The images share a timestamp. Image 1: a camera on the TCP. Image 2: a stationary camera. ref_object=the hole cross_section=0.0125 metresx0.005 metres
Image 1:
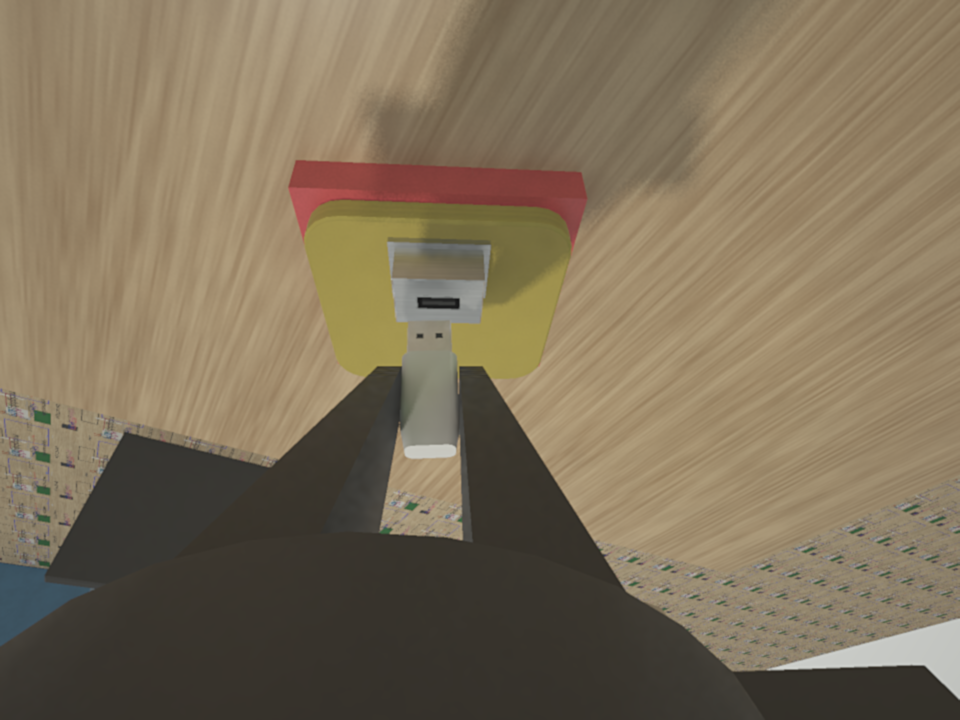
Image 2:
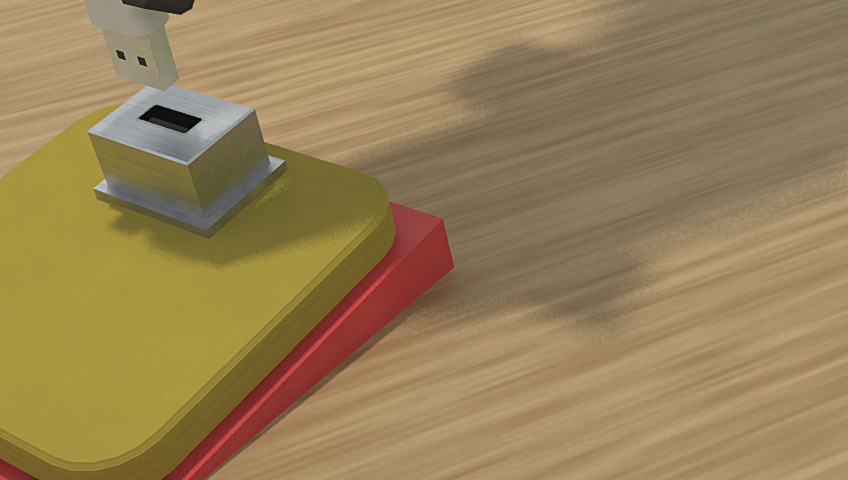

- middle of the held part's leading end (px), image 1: (429, 325)
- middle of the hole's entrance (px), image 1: (438, 303)
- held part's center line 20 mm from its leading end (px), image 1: (430, 384)
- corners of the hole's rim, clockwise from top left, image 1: (416, 296), (460, 297), (459, 309), (417, 308)
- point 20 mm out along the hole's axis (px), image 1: (437, 358)
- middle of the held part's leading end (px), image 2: (148, 78)
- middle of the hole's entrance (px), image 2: (170, 118)
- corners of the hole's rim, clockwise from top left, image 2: (137, 118), (155, 104), (203, 119), (185, 134)
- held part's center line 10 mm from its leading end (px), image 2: (133, 31)
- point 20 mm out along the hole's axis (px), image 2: (139, 25)
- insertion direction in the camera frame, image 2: [0.16, 0.76, 0.63]
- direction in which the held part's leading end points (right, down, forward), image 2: [0.13, 0.76, 0.64]
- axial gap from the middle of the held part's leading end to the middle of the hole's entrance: 8 mm
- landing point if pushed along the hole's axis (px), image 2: (160, 116)
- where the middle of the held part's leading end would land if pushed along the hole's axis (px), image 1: (430, 303)
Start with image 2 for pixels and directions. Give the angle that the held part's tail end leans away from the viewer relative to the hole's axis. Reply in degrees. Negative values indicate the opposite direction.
-1
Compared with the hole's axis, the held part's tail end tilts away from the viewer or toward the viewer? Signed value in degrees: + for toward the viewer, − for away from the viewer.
1
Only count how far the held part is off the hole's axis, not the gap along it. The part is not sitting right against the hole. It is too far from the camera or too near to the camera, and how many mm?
Too far from the camera, by 2 mm.
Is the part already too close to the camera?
No
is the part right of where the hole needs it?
no
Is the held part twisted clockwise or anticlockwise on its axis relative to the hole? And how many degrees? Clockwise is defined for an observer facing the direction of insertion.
1 degree anticlockwise
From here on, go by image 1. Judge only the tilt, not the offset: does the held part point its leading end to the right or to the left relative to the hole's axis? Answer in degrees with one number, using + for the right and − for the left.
-2
